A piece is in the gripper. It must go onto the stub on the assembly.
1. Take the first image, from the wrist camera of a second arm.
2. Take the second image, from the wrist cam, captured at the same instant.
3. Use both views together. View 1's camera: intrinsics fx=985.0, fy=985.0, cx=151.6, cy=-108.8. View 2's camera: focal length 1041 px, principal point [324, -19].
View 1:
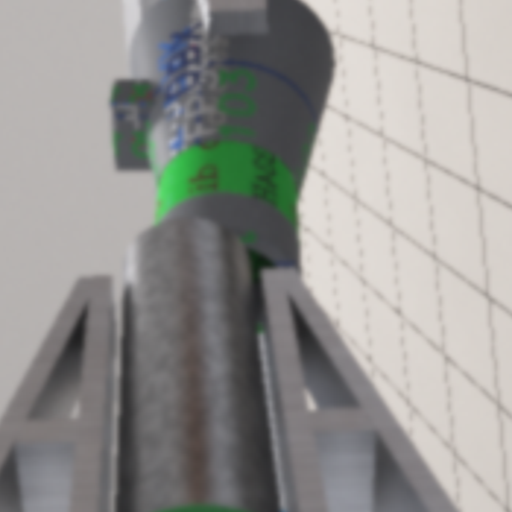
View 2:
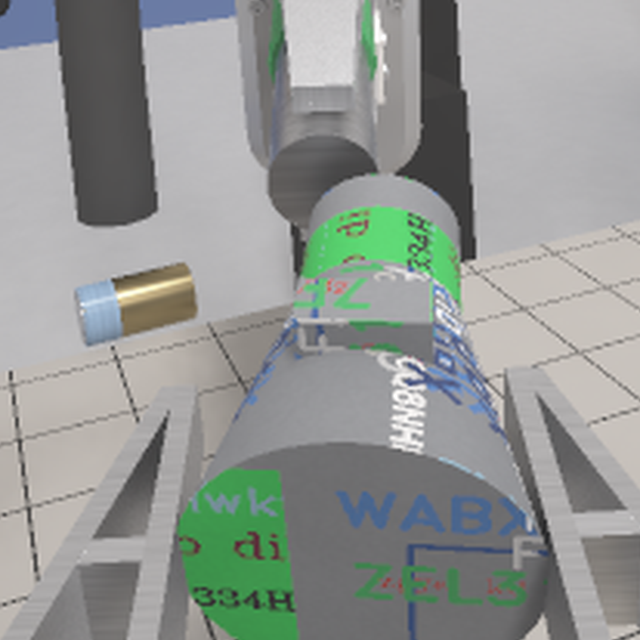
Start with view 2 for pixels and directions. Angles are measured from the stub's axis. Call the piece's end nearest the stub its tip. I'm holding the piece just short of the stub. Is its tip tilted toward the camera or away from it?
Toward the camera.
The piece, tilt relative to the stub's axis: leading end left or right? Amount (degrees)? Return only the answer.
6 deg right
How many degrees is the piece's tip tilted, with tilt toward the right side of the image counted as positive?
6°
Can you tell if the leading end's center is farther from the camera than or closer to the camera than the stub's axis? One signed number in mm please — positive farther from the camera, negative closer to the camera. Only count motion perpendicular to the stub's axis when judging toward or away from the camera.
5.2
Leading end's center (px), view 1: [225, 287]
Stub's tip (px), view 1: [186, 269]
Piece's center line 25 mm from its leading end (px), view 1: [228, 160]
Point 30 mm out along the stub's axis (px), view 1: [180, 133]
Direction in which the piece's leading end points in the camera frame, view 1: [-0.09, 0.46, -0.88]
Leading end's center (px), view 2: [383, 233]
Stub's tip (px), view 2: [323, 184]
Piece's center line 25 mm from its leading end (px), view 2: [374, 371]
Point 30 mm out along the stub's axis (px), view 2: [324, 322]
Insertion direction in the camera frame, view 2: [-0.01, -0.37, 0.93]
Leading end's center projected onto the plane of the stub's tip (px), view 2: [381, 211]
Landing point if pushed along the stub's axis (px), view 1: [227, 317]
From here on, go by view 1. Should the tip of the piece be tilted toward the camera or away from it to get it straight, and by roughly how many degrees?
Toward the camera, 6°
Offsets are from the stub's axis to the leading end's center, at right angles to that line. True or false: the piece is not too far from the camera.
False
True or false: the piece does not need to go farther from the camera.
True
